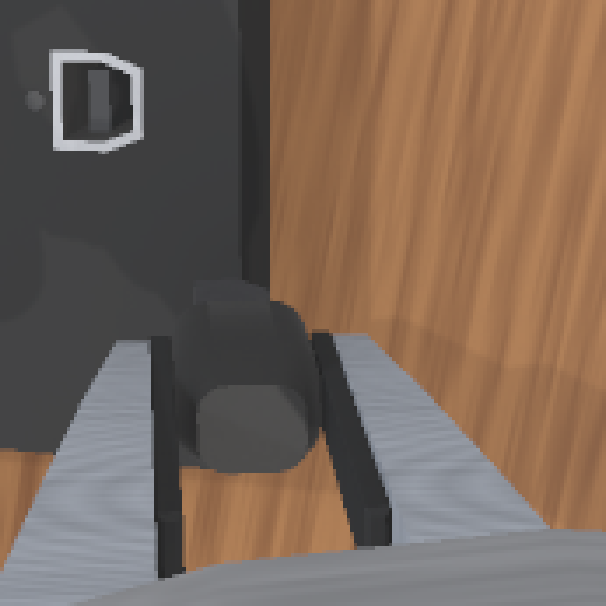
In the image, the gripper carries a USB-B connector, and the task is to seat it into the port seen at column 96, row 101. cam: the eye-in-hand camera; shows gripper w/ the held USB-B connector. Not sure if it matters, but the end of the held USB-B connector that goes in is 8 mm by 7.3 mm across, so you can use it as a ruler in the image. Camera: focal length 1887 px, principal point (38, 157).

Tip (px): (231, 316)
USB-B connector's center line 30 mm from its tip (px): (250, 419)
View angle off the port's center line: 20°
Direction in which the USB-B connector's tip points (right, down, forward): [0.05, -0.21, 0.98]
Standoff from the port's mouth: 3.0 mm
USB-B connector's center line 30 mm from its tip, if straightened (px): (151, 416)
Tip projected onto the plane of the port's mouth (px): (238, 308)

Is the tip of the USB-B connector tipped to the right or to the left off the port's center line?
Left

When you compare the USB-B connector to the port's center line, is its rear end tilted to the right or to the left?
Right

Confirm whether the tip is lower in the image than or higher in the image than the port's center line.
Lower

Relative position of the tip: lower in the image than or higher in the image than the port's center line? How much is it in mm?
Lower, 20.4 mm
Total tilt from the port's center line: 16°
